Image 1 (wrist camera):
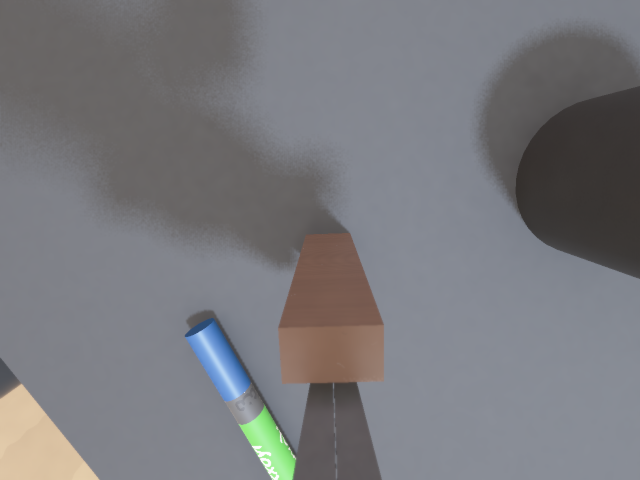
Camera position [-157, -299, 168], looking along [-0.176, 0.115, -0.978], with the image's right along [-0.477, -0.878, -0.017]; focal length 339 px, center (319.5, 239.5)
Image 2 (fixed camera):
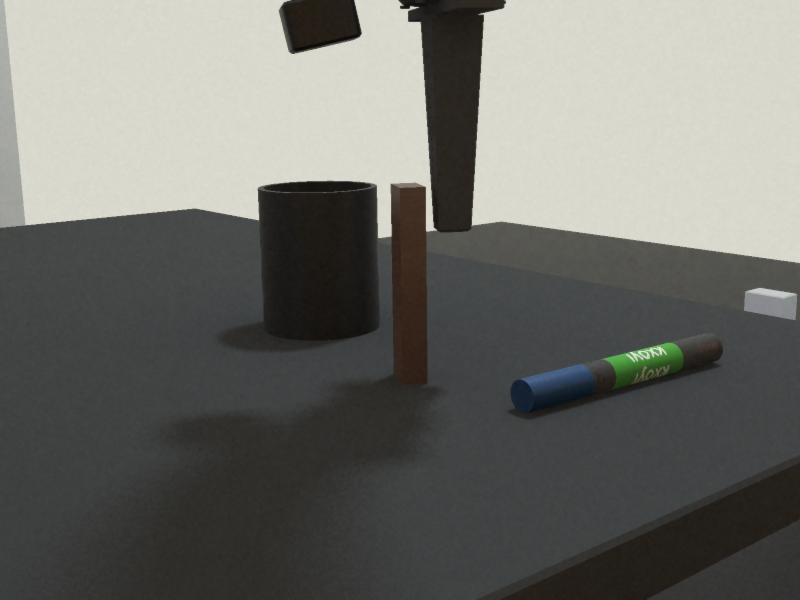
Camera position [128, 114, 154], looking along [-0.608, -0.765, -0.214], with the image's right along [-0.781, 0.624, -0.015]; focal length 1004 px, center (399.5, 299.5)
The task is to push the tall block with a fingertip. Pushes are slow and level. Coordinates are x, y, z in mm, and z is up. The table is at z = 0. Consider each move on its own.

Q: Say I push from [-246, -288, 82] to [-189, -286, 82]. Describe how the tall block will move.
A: It starts to tip over.

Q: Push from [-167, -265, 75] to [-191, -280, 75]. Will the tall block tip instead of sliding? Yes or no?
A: Yes
